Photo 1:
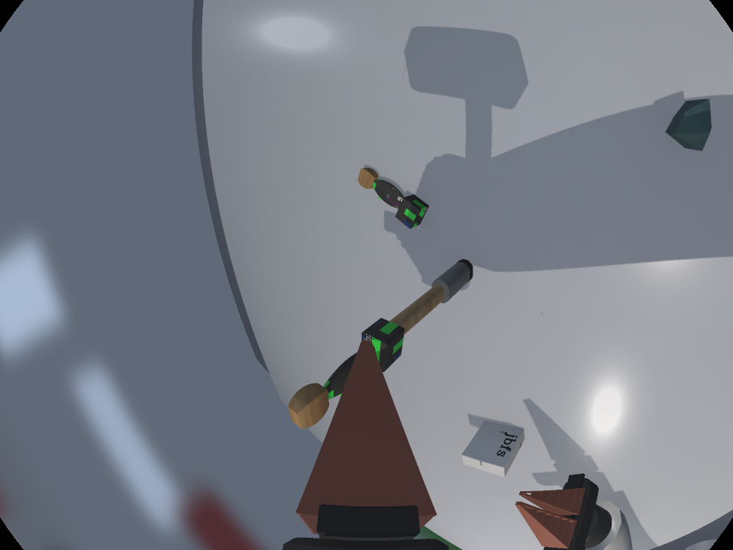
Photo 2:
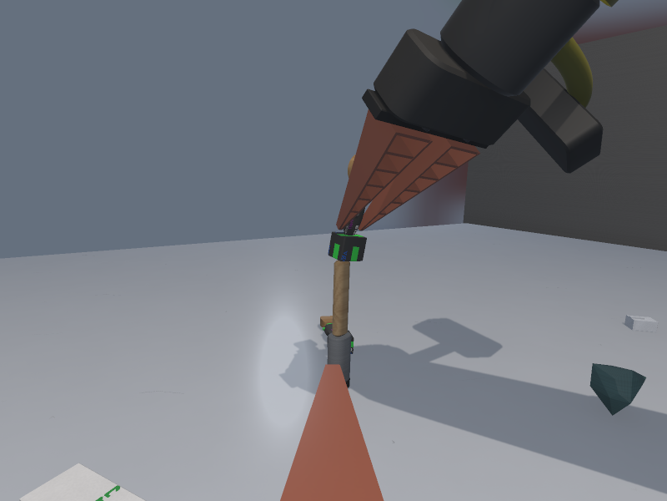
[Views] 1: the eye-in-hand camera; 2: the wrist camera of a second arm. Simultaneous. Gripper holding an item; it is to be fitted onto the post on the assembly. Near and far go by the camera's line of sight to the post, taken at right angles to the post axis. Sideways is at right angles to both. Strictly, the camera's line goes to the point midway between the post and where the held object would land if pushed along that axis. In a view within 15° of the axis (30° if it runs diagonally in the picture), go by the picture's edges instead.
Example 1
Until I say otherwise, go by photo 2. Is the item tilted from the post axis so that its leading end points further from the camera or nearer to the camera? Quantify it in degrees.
further, 1°

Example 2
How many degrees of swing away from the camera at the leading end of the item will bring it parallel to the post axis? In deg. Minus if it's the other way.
-1

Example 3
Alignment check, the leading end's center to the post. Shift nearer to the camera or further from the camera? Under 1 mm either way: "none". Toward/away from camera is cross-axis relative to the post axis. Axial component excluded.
further

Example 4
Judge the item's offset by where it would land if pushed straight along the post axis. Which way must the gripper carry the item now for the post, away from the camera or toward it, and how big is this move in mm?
Away from the camera, 1.7 mm.

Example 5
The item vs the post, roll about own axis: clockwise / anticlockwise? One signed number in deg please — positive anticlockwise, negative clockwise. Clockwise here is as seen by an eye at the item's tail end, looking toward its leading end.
-13

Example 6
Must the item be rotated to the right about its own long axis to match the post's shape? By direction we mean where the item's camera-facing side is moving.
yes
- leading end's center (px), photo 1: (391, 336)
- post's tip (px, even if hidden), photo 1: (389, 333)
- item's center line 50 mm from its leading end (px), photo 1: (328, 391)
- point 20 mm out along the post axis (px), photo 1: (365, 353)
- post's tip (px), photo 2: (342, 260)
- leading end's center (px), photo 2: (345, 258)
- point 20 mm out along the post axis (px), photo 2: (343, 232)
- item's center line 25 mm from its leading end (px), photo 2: (351, 222)
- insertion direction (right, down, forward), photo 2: [-0.03, 0.98, 0.19]
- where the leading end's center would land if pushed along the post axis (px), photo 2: (345, 261)
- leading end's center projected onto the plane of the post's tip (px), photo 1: (393, 334)

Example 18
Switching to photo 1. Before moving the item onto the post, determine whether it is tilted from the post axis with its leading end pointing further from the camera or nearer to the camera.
further
